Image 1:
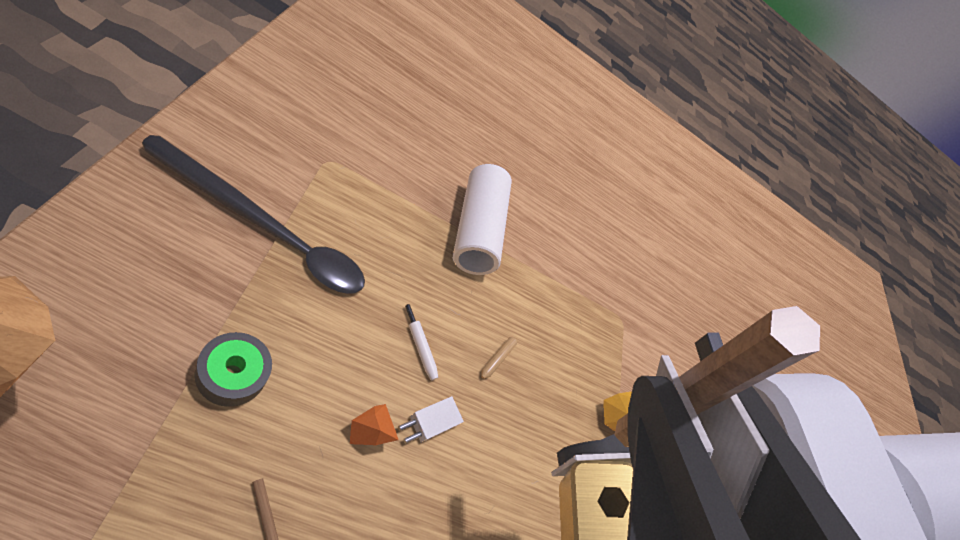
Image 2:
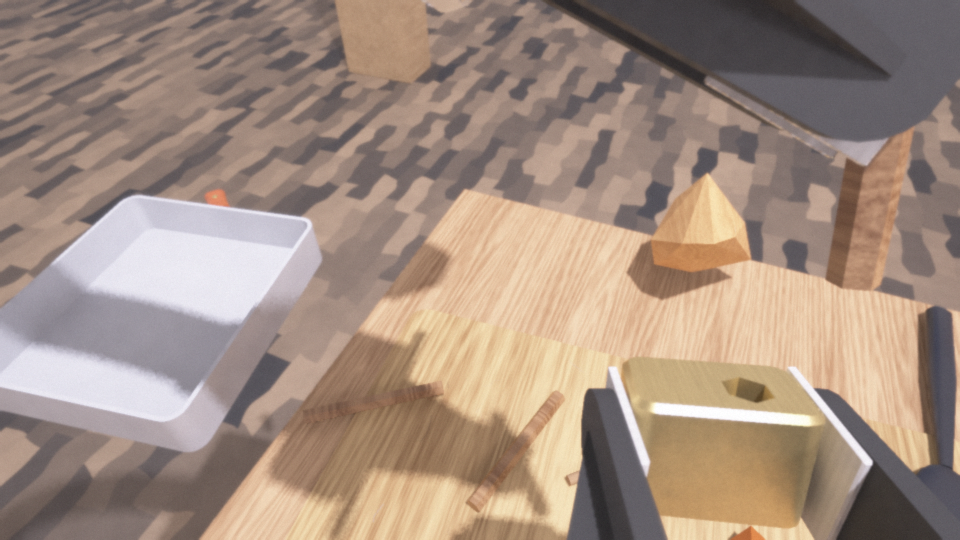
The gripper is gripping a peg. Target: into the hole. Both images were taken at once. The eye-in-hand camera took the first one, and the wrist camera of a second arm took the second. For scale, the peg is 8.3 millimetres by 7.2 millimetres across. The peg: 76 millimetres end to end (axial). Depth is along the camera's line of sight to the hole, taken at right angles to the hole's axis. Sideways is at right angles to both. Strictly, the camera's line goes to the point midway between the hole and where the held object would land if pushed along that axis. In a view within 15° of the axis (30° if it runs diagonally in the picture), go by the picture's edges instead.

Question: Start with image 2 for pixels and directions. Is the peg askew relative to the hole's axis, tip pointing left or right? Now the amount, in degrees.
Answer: 3° right
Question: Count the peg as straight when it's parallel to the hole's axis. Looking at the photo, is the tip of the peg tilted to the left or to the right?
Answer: To the right.
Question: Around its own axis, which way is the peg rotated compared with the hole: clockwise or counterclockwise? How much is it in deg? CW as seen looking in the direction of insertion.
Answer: 13° counterclockwise
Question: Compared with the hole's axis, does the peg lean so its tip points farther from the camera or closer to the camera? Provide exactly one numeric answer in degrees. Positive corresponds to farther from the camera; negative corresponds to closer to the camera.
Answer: +5
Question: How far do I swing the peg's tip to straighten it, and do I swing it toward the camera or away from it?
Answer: 5°, toward the camera
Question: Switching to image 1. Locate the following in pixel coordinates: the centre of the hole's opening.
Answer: [613, 502]
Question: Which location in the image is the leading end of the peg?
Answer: [628, 432]
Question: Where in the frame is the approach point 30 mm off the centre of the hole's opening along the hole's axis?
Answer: [642, 480]
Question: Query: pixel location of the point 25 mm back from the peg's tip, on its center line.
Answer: [663, 410]
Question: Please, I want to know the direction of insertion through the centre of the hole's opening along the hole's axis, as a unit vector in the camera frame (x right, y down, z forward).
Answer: [-0.03, 0.54, 0.84]
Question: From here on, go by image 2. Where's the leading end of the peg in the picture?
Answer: [852, 282]
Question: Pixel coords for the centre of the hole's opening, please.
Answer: [747, 389]
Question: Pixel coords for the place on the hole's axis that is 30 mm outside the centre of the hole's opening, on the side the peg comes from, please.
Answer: [777, 240]
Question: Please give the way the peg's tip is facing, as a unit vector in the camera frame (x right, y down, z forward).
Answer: [0.07, 0.93, 0.36]
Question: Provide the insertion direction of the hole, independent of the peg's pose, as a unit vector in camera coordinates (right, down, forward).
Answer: [-0.02, 0.95, 0.31]
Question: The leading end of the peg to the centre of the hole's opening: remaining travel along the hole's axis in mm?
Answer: 23.0 mm
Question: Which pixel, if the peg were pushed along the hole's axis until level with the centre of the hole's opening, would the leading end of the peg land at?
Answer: [823, 395]
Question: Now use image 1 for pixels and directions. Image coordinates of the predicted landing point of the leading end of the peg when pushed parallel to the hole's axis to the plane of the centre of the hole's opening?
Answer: [609, 453]
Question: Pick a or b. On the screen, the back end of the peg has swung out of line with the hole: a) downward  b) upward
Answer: a
